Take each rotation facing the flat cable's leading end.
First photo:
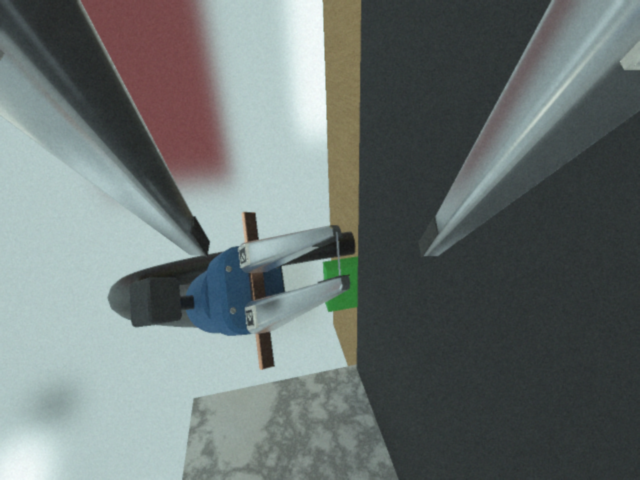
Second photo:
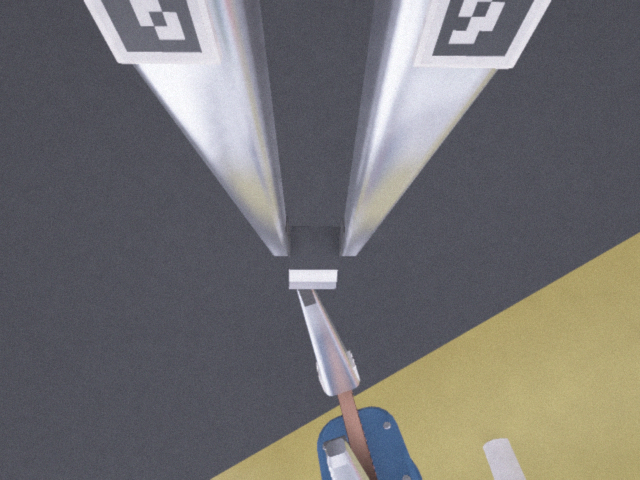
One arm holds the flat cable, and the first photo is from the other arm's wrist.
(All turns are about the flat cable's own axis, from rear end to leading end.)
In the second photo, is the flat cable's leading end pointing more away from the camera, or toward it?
Away

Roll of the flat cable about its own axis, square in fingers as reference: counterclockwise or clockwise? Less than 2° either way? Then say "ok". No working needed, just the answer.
Clockwise

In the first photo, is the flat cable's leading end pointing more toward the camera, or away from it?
Toward

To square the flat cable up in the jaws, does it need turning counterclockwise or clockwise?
Counterclockwise
